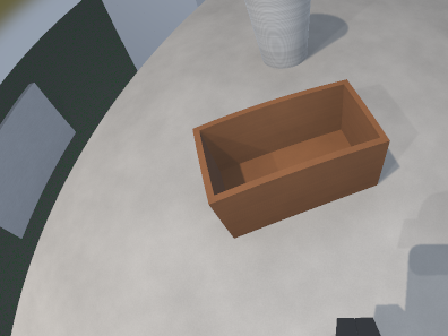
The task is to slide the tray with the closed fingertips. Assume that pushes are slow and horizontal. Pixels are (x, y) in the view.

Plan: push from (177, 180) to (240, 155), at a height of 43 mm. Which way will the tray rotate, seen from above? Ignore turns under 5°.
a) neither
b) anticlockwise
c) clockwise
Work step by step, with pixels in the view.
In the view, it goes mostly right.
The center of mass is at (290, 160). Projected to the push's height, it's at (286, 137).
The push's line passes through the center of mass.
Pushing right, through the center of mass, slides it with almost no turn.
Answer: a
